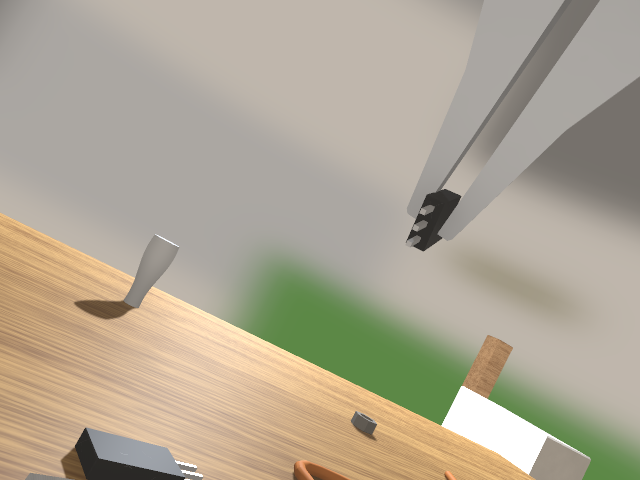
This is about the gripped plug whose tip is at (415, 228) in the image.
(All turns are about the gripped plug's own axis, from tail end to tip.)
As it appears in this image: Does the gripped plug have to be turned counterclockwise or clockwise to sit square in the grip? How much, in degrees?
Clockwise, 10°
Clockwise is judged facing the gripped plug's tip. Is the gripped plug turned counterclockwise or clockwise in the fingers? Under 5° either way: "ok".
Counterclockwise
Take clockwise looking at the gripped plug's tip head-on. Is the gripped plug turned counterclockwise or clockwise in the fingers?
Counterclockwise
